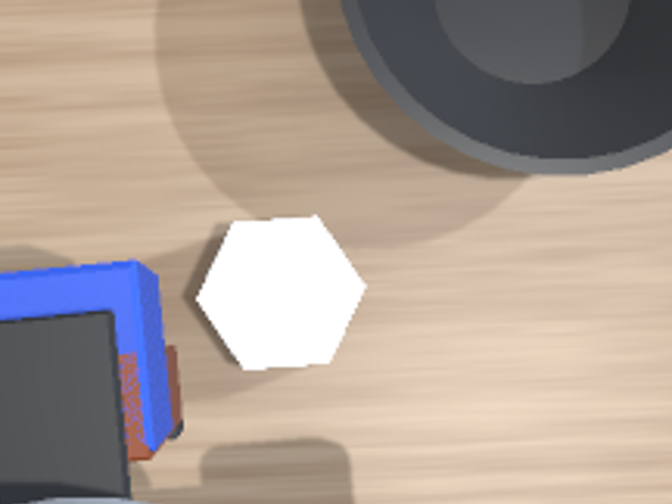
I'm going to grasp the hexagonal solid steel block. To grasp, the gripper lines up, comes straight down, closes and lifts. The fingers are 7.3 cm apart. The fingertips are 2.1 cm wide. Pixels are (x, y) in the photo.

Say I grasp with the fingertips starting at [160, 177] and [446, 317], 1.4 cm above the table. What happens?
It's held firmly, and lifts cleanly.
